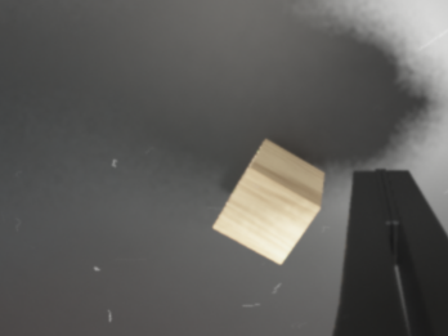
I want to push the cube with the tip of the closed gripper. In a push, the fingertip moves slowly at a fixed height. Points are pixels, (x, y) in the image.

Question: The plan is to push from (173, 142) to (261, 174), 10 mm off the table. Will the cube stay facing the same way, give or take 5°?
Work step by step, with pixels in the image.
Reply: In the image, it goes mostly right.
The center of mass is at (272, 198). Projected to the push's height, it's at (274, 194).
The push's line passes above the center of mass.
Pushing right, above the center of mass, turns it clockwise.
Answer: No.
